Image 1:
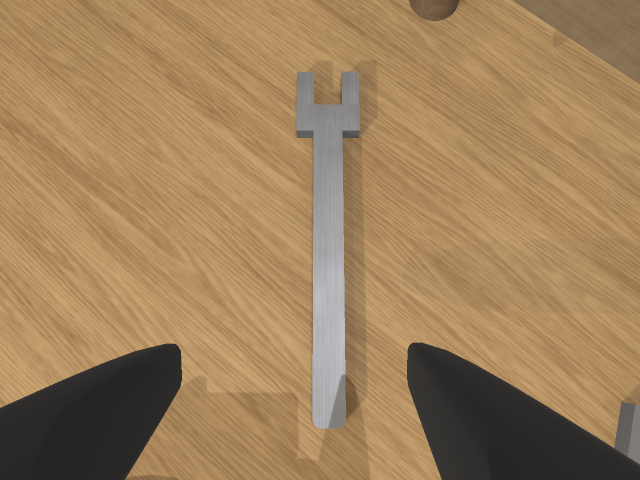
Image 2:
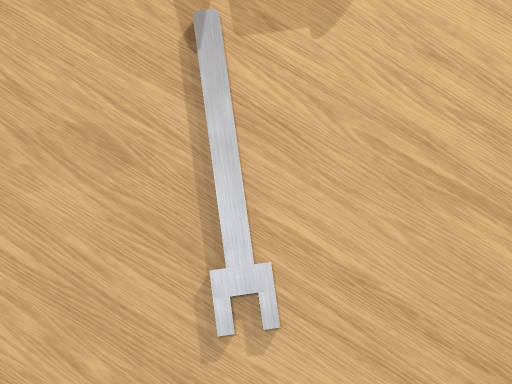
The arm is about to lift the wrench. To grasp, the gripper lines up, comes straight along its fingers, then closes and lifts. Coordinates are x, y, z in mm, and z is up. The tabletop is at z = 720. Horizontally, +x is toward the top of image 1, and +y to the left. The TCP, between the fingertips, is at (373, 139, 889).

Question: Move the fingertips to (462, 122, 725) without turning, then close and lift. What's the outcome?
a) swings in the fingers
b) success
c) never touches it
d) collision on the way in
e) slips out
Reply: b

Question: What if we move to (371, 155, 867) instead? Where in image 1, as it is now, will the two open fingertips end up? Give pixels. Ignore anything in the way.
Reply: (155, 370) and (353, 369)

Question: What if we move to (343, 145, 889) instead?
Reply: (153, 467) and (390, 467)

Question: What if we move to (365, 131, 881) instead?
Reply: (210, 390) and (427, 390)

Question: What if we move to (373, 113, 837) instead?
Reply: (279, 364) and (449, 363)

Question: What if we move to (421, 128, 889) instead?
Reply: (224, 221) and (434, 219)

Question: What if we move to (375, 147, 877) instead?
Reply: (168, 359) and (376, 358)

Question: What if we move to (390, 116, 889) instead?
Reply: (254, 312) and (475, 311)

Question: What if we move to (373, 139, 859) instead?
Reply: (203, 364) and (393, 364)
